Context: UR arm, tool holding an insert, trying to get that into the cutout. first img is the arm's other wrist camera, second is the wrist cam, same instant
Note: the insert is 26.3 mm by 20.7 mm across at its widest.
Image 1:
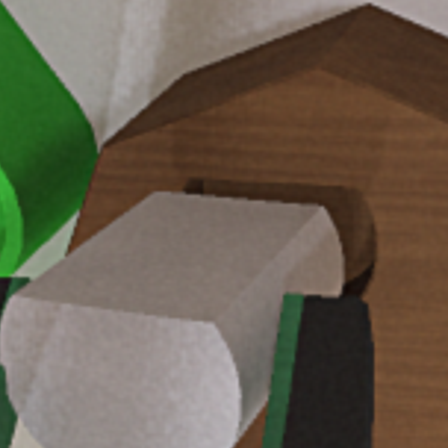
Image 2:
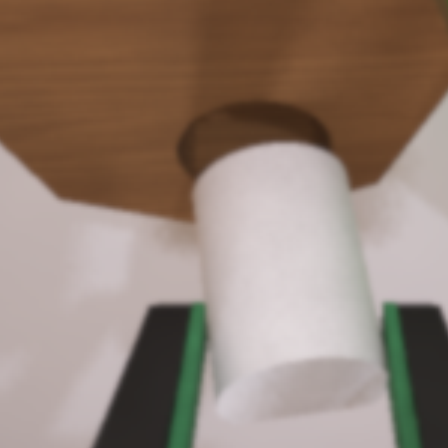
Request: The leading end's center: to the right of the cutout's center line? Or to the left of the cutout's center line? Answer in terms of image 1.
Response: left
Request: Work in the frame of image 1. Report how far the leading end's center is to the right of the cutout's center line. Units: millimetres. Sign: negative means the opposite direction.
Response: -2
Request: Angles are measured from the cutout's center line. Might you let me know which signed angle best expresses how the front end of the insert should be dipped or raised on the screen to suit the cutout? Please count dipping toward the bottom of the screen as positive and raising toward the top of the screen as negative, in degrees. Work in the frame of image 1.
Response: -2°
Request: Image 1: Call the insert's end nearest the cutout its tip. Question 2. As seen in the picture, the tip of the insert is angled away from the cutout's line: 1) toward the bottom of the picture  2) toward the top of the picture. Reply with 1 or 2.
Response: 1
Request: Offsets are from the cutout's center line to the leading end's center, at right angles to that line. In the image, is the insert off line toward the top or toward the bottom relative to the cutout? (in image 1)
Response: Toward the top
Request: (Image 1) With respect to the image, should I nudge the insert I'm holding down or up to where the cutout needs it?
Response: down
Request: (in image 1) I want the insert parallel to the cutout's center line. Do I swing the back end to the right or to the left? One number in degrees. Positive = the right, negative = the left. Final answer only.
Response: 5
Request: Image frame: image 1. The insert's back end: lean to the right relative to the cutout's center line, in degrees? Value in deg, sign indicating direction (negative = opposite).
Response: -5
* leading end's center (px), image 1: [240, 256]
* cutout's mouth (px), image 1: [273, 239]
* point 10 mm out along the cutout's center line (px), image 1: [254, 269]
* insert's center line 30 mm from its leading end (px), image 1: [144, 350]
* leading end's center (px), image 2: [270, 190]
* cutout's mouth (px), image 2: [254, 152]
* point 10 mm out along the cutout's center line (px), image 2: [257, 199]
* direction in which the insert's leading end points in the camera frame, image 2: [-0.15, -0.81, 0.56]
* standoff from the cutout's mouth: 8 mm
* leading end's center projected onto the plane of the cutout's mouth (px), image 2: [268, 154]
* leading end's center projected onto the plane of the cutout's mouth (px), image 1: [255, 233]
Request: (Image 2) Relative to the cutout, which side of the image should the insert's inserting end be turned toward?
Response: Right
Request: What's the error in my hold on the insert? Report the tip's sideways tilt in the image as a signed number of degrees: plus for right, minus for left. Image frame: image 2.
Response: -5°
